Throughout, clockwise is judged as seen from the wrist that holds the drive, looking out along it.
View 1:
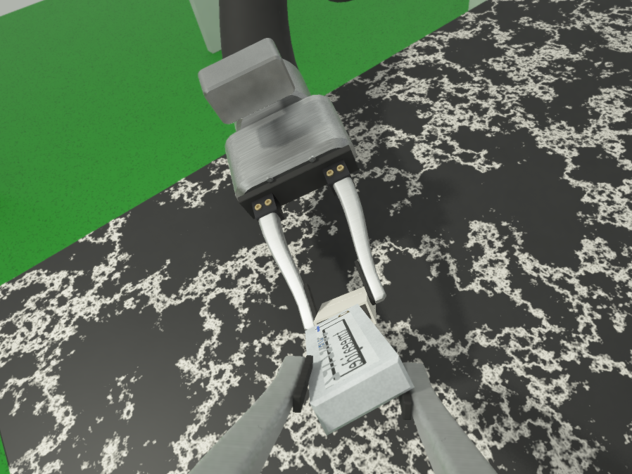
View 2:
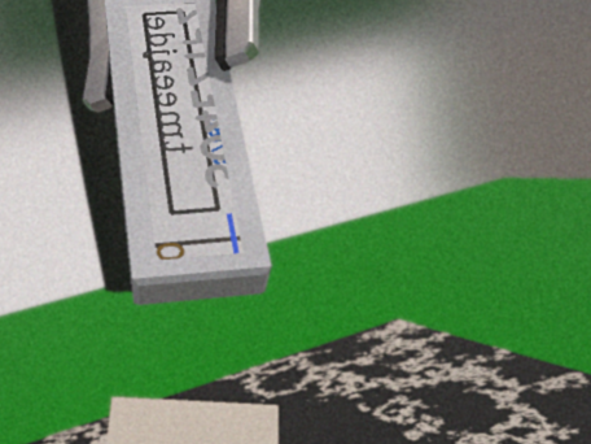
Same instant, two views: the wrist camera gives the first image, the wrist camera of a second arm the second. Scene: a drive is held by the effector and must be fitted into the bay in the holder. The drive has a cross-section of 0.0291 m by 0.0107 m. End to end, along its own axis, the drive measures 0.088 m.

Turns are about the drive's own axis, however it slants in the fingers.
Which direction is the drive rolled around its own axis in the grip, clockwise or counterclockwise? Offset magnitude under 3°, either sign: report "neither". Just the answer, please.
Counterclockwise
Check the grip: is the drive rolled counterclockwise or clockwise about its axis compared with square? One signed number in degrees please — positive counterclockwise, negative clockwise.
29.2
